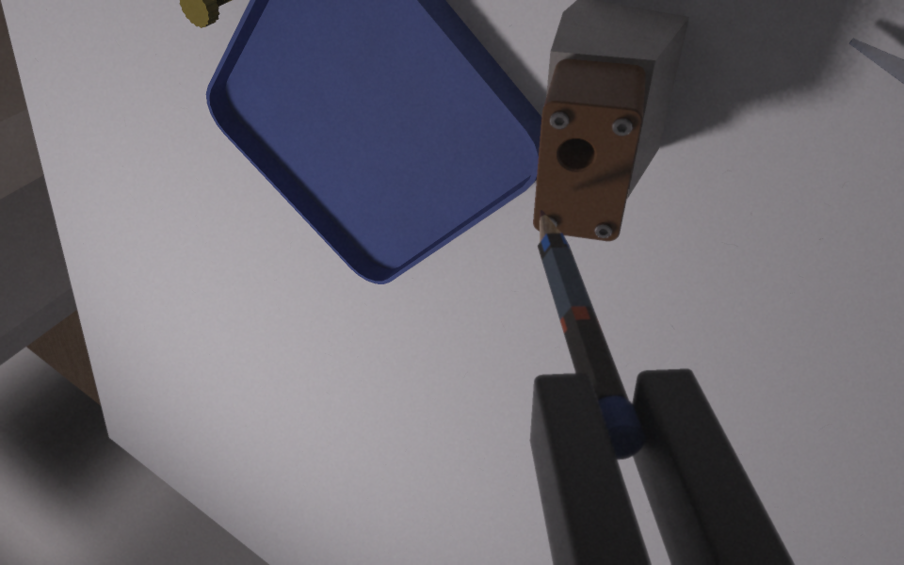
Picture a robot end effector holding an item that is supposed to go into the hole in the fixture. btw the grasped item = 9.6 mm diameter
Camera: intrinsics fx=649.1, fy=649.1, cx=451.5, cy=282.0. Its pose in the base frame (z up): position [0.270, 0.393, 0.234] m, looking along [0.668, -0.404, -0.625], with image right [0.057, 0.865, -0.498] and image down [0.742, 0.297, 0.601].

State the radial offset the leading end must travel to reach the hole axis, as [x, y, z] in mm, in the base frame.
[-17.4, 8.9, -2.3]
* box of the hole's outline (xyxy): [558, 139, 594, 170]
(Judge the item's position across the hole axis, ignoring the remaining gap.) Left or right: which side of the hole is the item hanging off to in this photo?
left
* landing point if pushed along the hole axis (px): [544, 198]
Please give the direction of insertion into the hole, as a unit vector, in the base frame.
[-0.01, -0.27, -0.96]
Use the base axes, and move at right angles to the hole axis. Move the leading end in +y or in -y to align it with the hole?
+y
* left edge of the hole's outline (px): [558, 151]
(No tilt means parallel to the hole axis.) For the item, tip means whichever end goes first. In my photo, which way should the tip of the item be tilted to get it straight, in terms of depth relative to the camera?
Toward the camera
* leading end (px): [541, 211]
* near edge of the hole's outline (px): [580, 139]
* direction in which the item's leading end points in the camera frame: [-0.04, -0.55, 0.84]
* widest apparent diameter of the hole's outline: 36 px
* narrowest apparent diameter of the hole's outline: 31 px
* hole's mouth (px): [576, 155]
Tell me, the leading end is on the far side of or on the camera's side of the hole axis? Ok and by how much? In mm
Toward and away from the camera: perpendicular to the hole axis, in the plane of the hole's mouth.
18.5 mm to the far side
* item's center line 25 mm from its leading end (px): [554, 250]
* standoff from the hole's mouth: 7.3 mm
